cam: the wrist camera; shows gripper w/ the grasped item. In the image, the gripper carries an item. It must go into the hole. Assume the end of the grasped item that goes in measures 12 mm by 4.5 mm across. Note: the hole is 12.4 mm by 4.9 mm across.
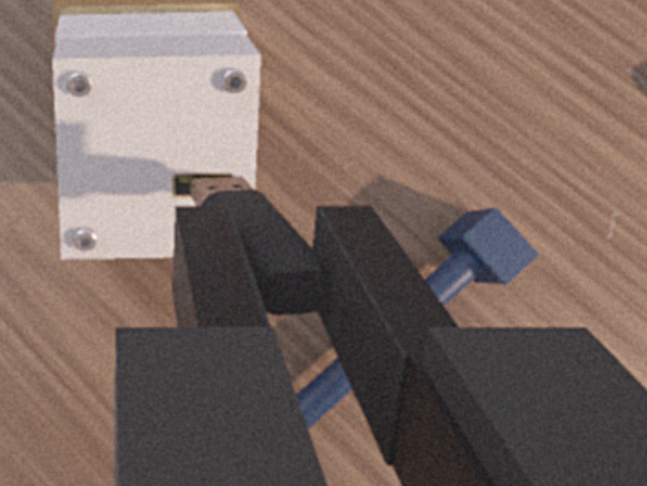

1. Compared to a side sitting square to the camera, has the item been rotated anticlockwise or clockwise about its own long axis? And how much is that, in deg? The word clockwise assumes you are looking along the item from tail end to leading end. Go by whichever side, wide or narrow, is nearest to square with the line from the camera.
Clockwise, 36°
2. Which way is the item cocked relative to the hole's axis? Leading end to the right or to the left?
Left
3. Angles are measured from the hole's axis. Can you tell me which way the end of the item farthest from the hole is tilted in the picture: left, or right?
Right
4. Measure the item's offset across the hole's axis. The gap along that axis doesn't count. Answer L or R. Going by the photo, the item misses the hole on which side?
R
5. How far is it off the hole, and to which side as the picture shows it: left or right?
3 mm to the right
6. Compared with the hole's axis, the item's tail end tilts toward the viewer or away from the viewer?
Toward
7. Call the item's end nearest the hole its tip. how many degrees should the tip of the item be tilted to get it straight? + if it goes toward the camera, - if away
+4°
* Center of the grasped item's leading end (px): (217, 186)
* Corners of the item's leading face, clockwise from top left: (190, 178), (243, 175), (243, 195), (190, 198)
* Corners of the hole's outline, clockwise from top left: (174, 176), (230, 175), (229, 194), (174, 195)
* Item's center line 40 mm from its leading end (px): (286, 280)
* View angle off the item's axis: 27°
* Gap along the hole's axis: 1 mm
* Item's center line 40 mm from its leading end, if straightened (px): (256, 307)
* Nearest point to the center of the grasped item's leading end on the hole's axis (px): (202, 187)
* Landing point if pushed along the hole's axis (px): (216, 184)
